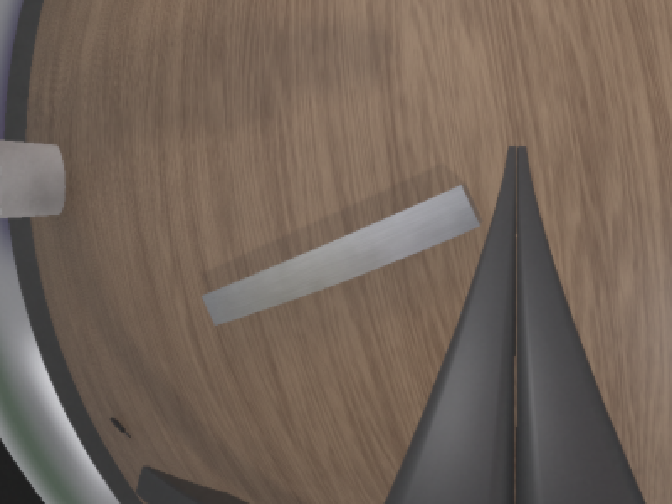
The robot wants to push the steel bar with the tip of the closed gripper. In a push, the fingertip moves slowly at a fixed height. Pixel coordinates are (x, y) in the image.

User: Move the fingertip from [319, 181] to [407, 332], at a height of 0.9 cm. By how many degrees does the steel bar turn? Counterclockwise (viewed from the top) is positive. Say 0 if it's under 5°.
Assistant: -37

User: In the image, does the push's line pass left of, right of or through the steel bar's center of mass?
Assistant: Right of it

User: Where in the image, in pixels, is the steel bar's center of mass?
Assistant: [314, 269]
